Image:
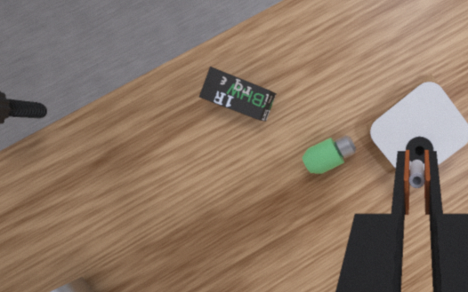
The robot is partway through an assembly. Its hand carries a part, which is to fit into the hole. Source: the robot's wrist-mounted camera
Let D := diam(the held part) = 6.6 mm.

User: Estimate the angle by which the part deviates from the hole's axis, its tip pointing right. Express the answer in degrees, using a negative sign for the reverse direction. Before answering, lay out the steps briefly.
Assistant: Tip at (417,166)
20 mm back along its center line: (417,176)
If it were straight, that would be at (416,176)
The difference has a component of 0.1 px right
At about 2.35 px/mm, that's 0.1 / 2.35 = 0.0 mm
Its rear end leans asin(0.0 / 20) = 0° that way
=> 0

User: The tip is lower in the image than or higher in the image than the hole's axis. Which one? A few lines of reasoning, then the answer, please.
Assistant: Tip at (417,166), hole at (419,150)
Gap along the axis ≈ 78.0 mm
Pushed straight in, it lands at (417,143)
Its miss has a component of 7.0 px up in the image
Scale that way ≈ 1.33 px/mm
Offset = 7.0 / 1.33 = 5.3 mm
=> Higher
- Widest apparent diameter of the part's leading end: 13 px
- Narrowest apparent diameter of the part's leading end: 13 px
